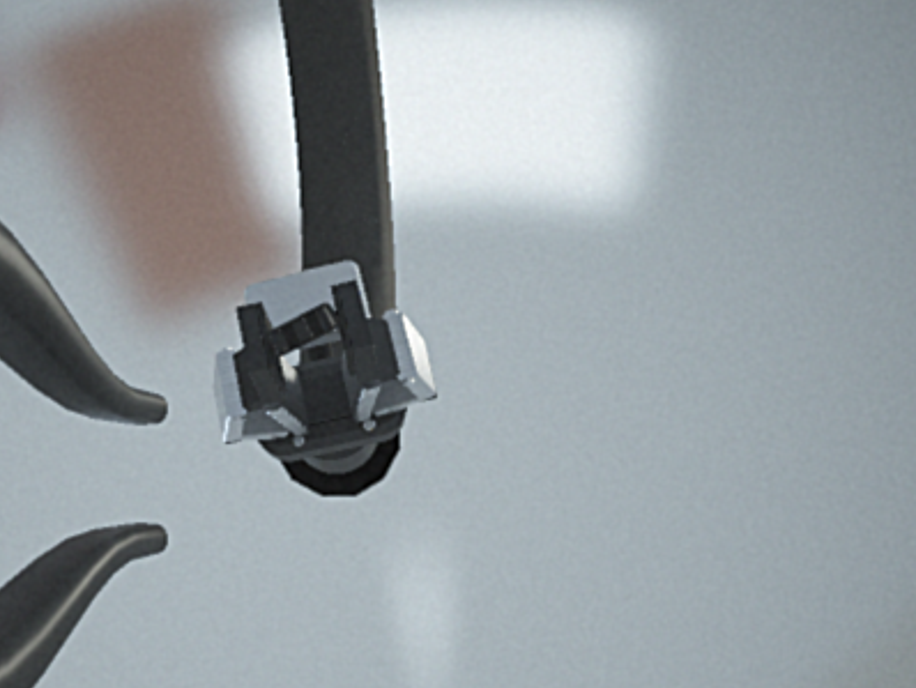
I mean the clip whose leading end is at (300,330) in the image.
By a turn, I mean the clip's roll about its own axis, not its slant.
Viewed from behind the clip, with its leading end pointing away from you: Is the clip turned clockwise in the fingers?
yes
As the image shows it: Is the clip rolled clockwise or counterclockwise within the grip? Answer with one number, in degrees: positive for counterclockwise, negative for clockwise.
15
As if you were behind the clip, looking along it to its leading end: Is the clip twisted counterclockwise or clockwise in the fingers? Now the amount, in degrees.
15° clockwise
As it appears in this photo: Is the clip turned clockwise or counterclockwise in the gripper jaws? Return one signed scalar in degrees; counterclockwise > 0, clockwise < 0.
15
